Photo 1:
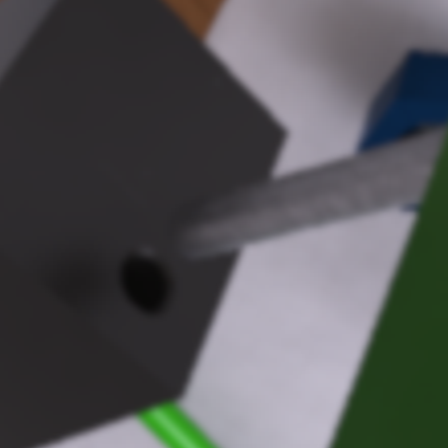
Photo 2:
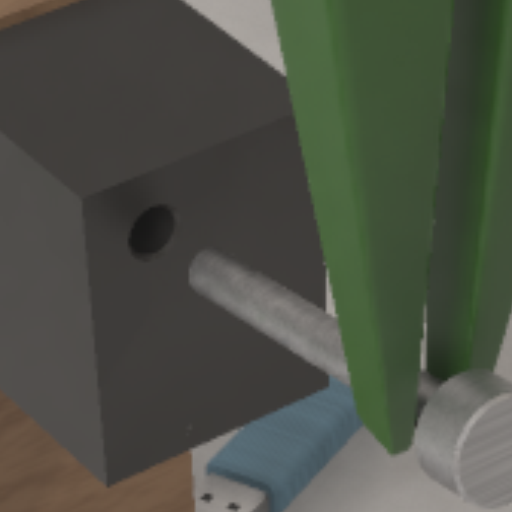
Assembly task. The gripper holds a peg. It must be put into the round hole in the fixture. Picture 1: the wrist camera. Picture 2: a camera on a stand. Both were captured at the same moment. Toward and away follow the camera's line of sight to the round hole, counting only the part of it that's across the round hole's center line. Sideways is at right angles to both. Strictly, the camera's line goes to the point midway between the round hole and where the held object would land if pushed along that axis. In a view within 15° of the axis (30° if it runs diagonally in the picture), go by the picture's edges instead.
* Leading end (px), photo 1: [191, 230]
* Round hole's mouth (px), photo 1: [148, 281]
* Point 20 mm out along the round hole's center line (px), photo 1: [273, 227]
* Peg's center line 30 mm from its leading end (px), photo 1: [387, 178]
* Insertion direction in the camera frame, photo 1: [-0.83, 0.35, 0.44]
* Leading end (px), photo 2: [209, 270]
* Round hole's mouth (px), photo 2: [155, 233]
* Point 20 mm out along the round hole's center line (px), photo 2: [241, 304]
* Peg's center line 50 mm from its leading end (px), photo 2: [429, 405]
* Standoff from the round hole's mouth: 9 mm
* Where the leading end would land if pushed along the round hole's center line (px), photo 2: [172, 240]
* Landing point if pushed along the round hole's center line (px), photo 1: [139, 253]
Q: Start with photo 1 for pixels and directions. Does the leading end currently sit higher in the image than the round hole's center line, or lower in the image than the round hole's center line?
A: Higher
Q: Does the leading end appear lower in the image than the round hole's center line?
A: No
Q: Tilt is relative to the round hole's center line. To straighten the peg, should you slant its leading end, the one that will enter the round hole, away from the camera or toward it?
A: toward
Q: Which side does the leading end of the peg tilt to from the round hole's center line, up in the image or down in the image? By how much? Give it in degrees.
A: Up, 6.3°
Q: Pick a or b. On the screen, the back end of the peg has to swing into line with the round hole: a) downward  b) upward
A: b
